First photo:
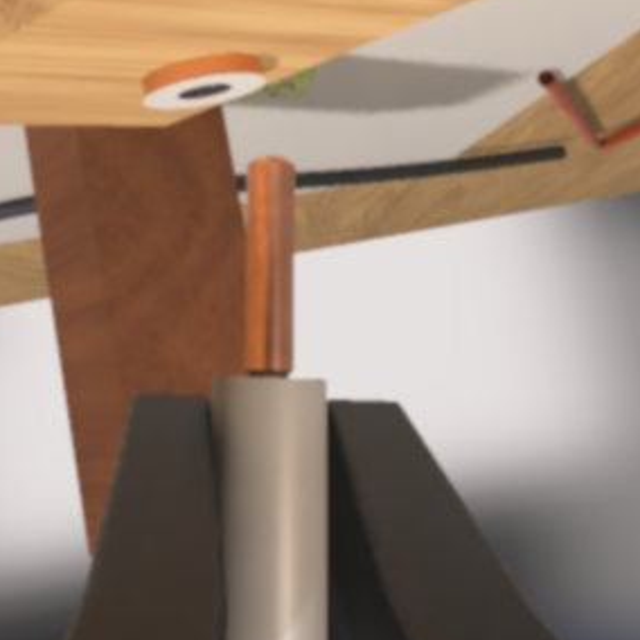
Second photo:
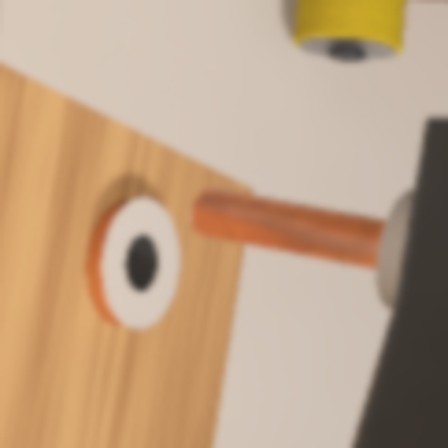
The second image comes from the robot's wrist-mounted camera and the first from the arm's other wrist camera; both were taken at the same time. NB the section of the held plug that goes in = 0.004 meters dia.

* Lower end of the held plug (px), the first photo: (271, 158)
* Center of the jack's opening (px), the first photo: (204, 91)
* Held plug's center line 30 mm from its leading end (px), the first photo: (267, 532)
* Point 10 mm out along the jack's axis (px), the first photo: (226, 206)
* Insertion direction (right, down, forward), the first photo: [-0.17, -0.96, 0.21]
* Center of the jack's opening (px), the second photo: (141, 263)
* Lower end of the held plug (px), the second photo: (199, 209)
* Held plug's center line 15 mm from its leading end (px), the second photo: (367, 242)
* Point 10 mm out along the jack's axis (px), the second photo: (245, 263)
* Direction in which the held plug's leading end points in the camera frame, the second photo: [-0.93, -0.12, 0.34]
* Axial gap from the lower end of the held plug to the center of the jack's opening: 7 mm
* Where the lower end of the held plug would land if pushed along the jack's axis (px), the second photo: (131, 210)
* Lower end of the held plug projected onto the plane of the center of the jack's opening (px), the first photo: (256, 84)

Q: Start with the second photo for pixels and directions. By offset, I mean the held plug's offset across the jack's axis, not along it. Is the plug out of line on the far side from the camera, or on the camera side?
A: On the camera side, 2 mm.

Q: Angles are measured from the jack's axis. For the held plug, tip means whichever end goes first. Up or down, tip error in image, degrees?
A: Up 10°

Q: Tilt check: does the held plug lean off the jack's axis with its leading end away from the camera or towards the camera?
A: Towards

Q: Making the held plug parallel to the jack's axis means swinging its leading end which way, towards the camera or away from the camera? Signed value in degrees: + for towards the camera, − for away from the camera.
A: -5

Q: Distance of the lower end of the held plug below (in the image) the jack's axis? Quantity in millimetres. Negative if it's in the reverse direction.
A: -4
